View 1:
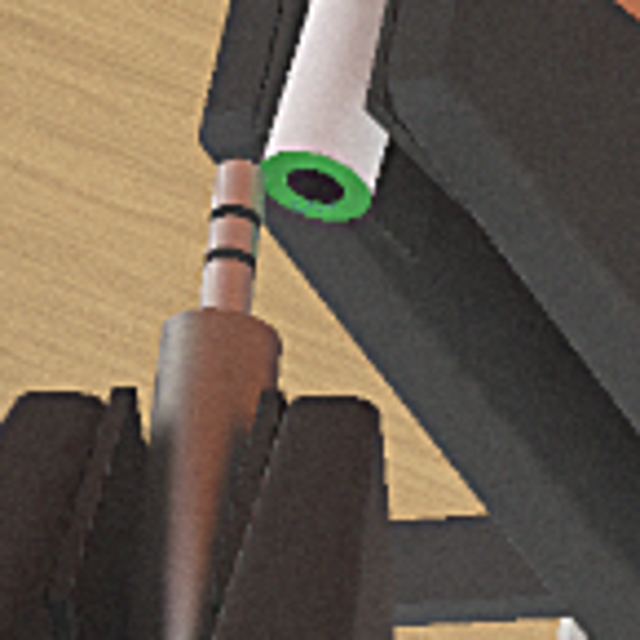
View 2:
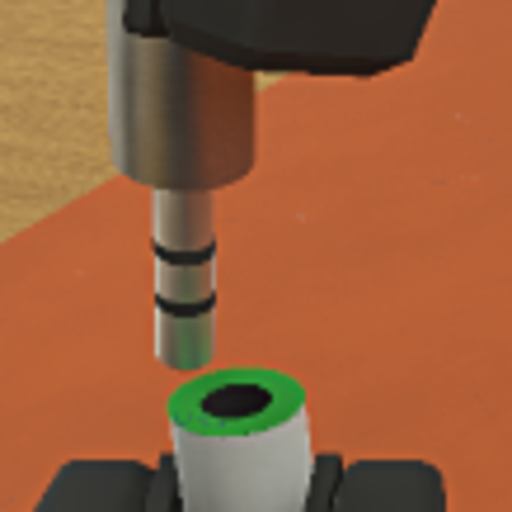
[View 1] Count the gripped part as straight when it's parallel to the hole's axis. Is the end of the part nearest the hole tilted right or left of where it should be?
left
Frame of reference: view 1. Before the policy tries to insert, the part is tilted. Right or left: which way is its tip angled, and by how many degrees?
Left, 9 degrees
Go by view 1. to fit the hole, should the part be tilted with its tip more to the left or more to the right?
right
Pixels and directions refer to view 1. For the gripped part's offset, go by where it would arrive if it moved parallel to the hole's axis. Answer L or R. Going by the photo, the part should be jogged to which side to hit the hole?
R
